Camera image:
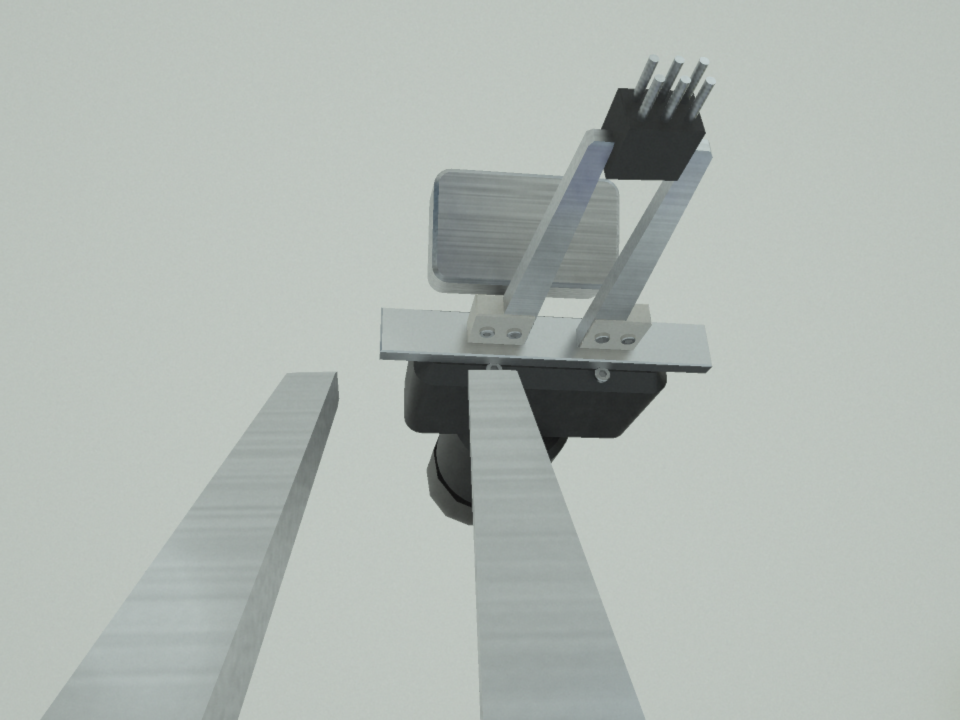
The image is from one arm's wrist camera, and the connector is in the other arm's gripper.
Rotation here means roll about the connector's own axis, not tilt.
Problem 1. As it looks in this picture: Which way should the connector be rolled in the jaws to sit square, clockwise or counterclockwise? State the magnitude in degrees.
clockwise, 4°

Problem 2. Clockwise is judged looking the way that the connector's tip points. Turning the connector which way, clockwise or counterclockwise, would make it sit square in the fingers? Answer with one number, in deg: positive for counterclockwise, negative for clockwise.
4

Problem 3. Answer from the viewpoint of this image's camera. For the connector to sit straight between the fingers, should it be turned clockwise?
yes
